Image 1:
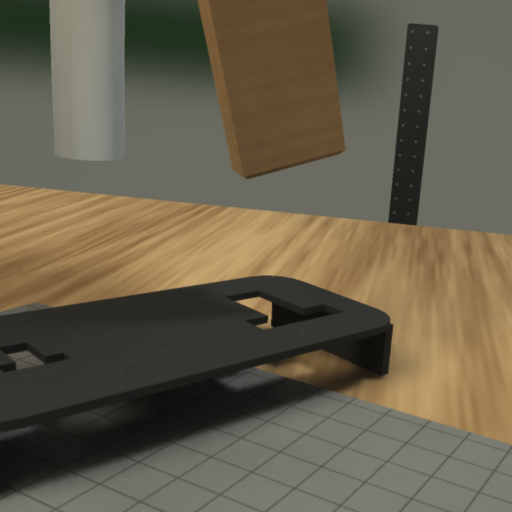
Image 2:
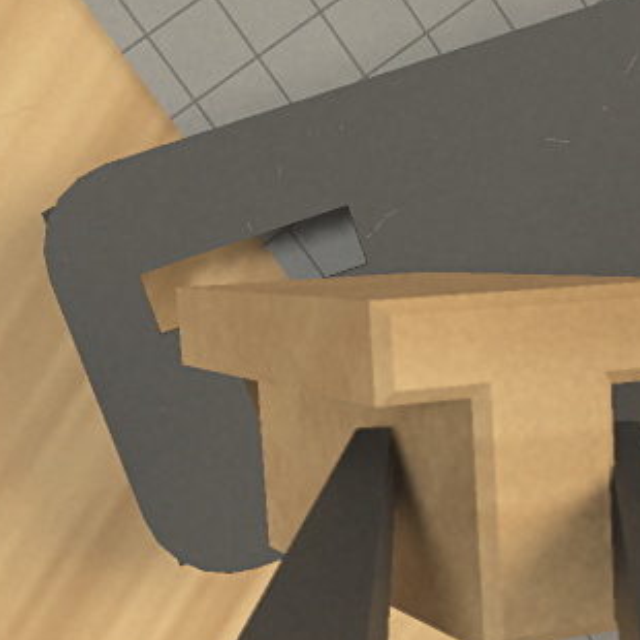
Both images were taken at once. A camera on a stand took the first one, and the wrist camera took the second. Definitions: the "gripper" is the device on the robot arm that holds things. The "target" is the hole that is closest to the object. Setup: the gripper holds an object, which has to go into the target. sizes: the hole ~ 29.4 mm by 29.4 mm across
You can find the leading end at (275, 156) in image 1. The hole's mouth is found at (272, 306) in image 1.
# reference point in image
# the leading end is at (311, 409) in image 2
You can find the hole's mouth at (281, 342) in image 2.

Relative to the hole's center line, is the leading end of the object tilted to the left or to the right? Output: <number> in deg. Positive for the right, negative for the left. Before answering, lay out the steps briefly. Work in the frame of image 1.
Leading end at (275, 156)
30 mm back along its center line: (254, 41)
If it were straight, that would be at (280, 39)
The difference has a component of 25.4 px to the left
At about 3.91 px/mm, that's 25.4 / 3.91 = 6.5 mm
Its tail end leans asin(6.5 / 30) = 13° that way, so its leading end points to the right
Answer: 13
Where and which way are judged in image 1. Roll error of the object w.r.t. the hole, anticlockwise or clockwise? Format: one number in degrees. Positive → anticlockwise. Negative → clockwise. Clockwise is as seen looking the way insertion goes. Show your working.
Across its leading end, its midline runs from (229, 168) to (318, 145)
Matched to the hole, that would run from (236, 171) to (310, 143)
So it's rolled about 16° clockwise
Answer: -16
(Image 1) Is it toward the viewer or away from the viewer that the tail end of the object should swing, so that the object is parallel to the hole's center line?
away
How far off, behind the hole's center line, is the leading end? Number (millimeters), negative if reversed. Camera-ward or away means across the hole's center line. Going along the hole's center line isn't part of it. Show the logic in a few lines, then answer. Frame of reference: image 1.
Leading end at (275, 156), hole at (272, 306)
Gap along the axis ≈ 42.4 mm
Pushed straight in, it lands at (267, 304)
Its miss has a component of 1.9 px away from the viewer
Scale that way ≈ 1.03 px/mm
Offset = 1.9 / 1.03 = 1.8 mm
Answer: 1.8
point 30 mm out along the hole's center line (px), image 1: (277, 203)
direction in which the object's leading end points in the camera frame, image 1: [0.13, 0.87, 0.47]
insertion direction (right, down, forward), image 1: [-0.08, 0.95, 0.31]
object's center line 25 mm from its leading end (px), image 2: (397, 431)
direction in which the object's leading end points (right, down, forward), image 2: [-0.46, -0.11, 0.88]
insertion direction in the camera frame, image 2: [-0.22, -0.19, 0.96]
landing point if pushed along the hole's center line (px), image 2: (286, 357)
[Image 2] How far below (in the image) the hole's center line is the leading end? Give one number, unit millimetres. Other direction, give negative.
2.2
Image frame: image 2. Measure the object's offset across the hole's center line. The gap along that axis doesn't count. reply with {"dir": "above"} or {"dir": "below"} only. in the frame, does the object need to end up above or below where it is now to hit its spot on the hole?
{"dir": "above"}
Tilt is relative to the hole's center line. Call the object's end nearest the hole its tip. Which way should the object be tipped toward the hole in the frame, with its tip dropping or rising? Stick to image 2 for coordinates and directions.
rising
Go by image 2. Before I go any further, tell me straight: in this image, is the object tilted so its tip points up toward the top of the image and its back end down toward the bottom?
No
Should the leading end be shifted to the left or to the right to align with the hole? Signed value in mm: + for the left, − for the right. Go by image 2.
0.6
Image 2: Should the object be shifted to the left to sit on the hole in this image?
Yes
